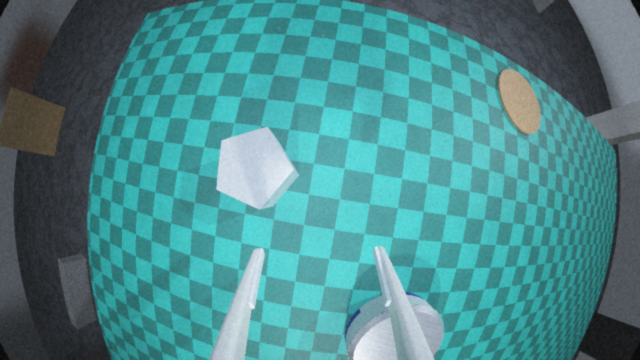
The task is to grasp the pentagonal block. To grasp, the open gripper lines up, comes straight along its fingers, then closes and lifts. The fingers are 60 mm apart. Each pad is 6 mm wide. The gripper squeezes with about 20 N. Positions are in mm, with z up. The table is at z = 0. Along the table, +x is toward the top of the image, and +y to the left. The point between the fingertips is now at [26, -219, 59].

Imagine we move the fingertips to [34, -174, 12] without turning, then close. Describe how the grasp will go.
The fingers miss it, and close on air.

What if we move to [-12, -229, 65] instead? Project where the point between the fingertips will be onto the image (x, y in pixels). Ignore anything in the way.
[336, 317]

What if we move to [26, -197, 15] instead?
[288, 236]

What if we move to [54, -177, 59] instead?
[242, 200]

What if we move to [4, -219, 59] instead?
[318, 288]
